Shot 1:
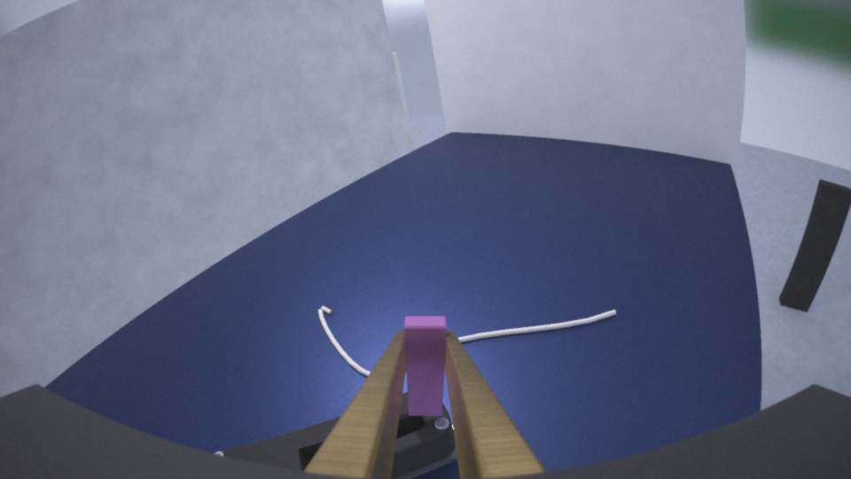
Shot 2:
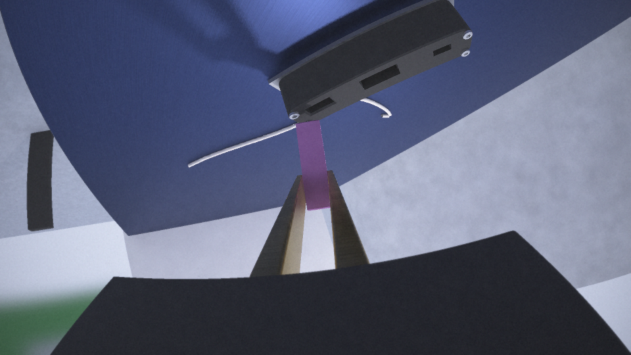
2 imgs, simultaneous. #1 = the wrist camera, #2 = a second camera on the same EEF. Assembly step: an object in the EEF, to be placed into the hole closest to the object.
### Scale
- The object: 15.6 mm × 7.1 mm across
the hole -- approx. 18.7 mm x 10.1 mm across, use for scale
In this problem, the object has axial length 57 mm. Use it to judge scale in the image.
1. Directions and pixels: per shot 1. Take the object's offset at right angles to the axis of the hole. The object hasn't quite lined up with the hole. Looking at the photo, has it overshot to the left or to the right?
It has overshot to the right.
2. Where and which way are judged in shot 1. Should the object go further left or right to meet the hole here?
left
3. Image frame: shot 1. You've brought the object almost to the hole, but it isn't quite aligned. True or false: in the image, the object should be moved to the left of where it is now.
True
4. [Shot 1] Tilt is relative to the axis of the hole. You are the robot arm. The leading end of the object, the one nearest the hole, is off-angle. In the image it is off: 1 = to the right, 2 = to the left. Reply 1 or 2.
2
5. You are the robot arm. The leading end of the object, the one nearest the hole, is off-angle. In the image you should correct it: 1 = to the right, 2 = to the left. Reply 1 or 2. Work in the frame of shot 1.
1
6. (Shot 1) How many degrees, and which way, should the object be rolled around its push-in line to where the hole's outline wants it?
21° counterclockwise.
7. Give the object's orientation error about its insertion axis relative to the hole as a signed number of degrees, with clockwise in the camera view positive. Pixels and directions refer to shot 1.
21°
